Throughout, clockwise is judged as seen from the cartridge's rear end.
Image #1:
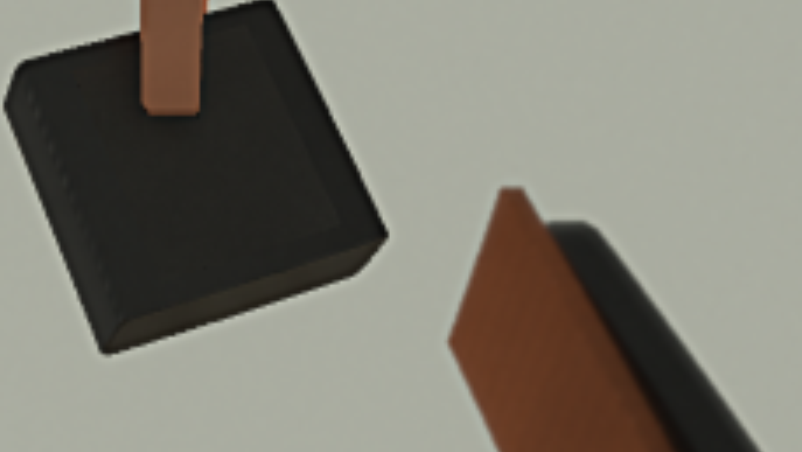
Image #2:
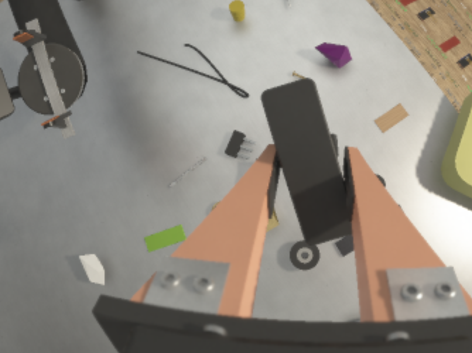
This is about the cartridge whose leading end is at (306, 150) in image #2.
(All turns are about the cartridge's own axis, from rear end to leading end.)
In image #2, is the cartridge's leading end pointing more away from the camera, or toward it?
Away
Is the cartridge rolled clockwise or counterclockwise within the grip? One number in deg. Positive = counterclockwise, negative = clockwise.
19
